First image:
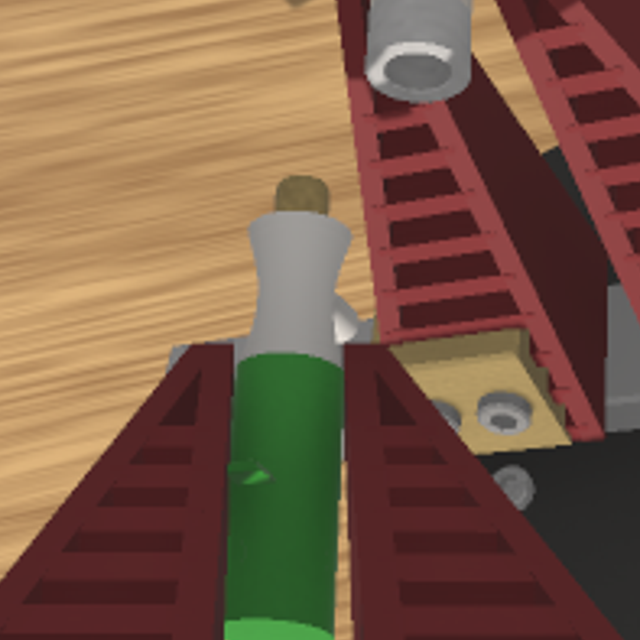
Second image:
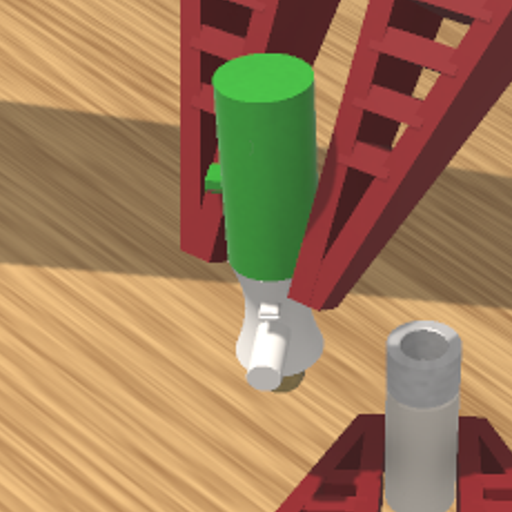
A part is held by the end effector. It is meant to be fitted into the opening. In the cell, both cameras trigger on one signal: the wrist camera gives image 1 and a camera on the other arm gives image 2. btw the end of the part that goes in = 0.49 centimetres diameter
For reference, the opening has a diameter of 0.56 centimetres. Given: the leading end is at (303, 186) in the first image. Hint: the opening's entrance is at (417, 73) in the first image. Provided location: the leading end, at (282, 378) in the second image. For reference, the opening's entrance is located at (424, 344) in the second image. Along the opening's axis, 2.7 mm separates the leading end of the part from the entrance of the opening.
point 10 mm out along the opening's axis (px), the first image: (413, 177)
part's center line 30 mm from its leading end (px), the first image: (280, 532)
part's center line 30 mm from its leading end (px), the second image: (267, 145)
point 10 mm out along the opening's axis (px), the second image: (426, 273)
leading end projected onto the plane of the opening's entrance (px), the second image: (282, 397)
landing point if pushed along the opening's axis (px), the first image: (305, 160)

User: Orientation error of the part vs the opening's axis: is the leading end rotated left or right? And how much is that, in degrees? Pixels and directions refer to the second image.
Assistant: right, 1 degree

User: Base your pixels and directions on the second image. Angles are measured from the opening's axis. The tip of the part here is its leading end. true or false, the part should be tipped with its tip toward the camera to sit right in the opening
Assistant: true

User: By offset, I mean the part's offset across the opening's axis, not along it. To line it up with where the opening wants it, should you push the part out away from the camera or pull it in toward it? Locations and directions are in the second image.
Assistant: Push out

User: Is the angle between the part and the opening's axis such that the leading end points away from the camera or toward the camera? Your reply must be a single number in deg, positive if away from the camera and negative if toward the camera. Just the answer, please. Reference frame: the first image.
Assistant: -3
